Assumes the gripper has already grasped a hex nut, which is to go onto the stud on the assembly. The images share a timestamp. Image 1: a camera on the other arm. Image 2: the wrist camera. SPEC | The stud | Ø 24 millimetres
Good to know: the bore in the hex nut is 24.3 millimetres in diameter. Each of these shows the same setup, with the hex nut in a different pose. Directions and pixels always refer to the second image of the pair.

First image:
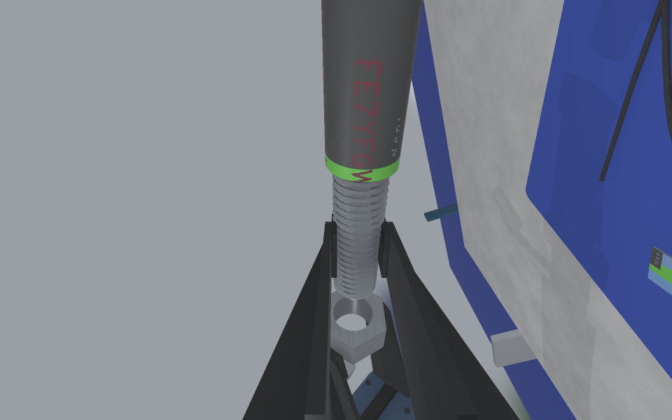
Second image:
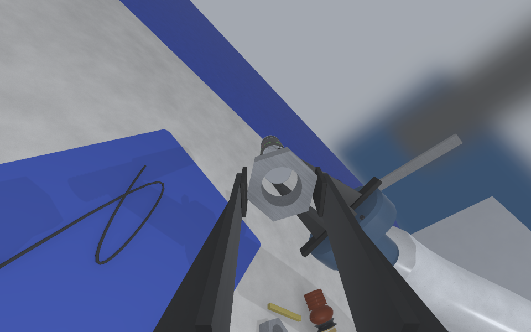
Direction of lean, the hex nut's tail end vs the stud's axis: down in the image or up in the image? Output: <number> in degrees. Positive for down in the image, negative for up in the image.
0.0
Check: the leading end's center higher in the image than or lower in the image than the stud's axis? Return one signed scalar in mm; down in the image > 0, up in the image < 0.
0.0
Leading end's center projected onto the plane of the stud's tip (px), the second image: (277, 170)

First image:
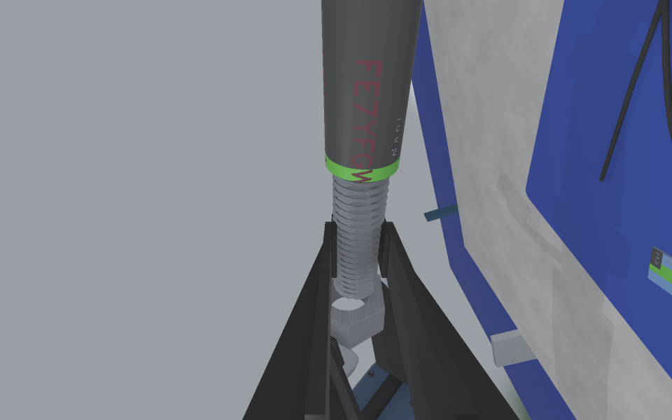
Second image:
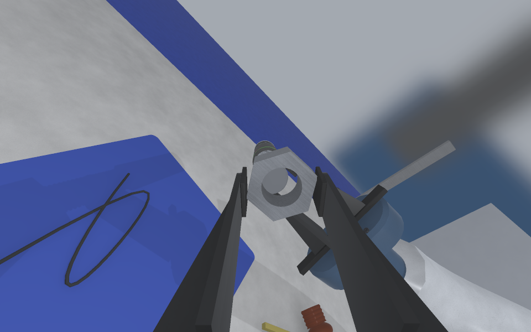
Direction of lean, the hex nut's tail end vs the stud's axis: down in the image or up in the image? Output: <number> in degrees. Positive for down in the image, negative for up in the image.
3.3
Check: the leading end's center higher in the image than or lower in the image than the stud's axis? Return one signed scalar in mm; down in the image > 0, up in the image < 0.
-0.5
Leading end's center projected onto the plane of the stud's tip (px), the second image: (279, 177)
